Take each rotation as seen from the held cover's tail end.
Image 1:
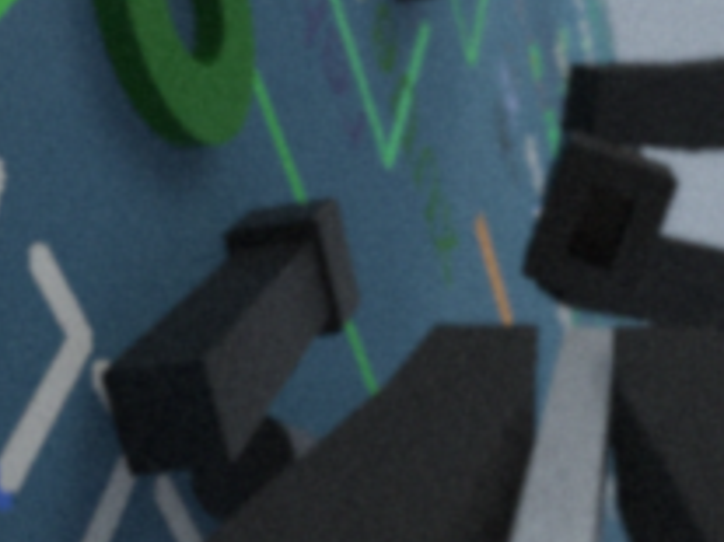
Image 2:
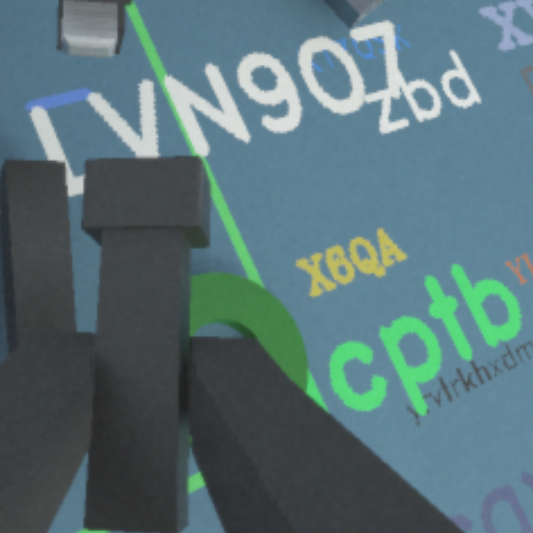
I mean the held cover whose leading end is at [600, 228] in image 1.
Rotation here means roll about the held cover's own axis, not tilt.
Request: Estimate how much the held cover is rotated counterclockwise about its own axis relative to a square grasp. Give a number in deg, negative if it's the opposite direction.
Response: 10.7

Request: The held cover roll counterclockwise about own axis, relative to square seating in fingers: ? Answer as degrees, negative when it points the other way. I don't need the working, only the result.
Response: 10.7
